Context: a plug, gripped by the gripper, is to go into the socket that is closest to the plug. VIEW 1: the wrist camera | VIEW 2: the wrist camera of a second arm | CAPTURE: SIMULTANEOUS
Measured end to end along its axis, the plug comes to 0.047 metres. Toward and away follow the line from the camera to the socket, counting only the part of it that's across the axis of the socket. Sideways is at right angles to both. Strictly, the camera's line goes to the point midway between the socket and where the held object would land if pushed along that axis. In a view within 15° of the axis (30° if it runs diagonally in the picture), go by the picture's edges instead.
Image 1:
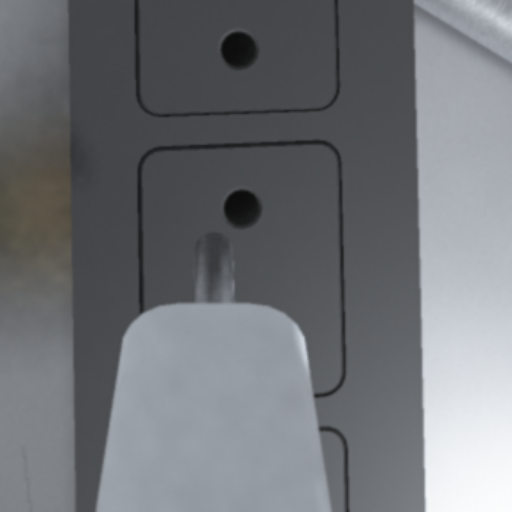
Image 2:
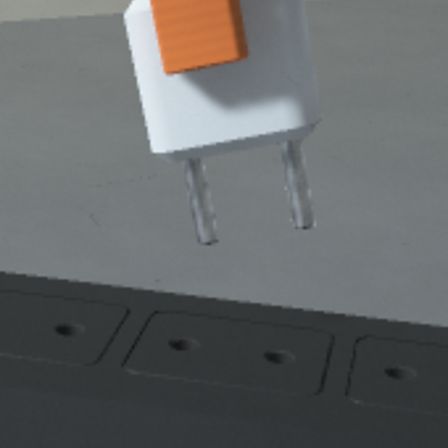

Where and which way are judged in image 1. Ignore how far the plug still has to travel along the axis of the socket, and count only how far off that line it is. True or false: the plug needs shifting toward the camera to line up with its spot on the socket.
False

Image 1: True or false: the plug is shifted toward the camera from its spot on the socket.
True

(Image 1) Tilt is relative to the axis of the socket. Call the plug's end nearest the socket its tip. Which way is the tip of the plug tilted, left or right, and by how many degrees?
Right, 13 degrees

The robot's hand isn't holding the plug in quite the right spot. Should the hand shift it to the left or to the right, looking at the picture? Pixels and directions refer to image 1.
It should shift it to the right.

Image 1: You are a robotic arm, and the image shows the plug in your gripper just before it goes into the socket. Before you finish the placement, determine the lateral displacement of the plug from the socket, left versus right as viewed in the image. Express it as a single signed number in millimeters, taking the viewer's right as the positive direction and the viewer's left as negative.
-6 mm

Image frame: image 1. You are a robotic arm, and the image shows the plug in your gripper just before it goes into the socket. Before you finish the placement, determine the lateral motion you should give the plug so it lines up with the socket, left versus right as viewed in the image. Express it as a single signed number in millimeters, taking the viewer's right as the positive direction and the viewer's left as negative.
+6 mm

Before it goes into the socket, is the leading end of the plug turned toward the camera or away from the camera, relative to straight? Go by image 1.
toward

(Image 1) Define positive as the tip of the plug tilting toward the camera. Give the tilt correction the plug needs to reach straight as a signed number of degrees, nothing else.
-12

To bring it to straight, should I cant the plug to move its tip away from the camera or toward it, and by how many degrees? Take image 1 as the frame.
Tip away from the camera, 12°
